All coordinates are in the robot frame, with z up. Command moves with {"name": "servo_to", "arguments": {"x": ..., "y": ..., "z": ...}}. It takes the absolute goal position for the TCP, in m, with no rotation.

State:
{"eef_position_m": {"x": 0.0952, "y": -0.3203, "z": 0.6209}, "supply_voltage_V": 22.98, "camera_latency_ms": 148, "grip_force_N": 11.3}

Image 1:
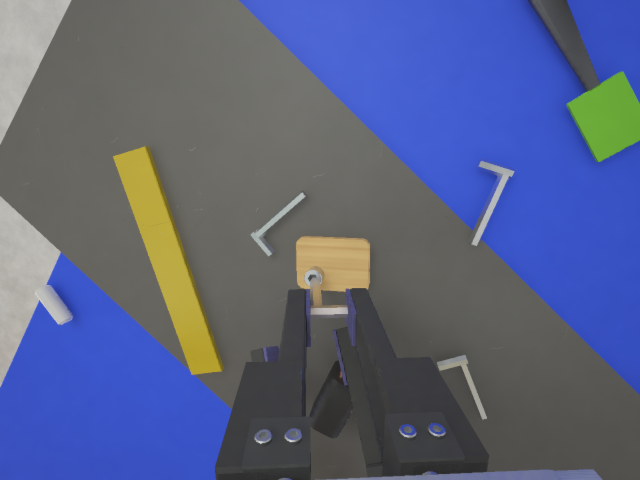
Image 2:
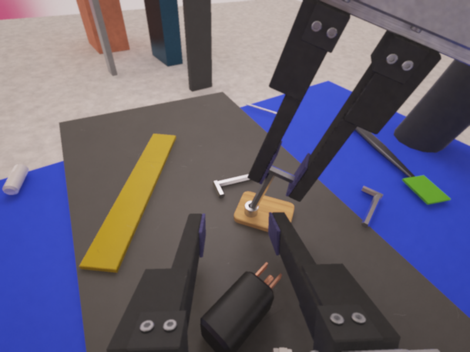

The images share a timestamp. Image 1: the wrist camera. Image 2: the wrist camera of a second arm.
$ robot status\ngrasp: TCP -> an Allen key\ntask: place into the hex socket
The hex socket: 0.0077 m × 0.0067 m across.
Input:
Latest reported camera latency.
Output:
148 ms

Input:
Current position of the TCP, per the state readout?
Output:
{"x": 0.0952, "y": -0.3203, "z": 0.6209}
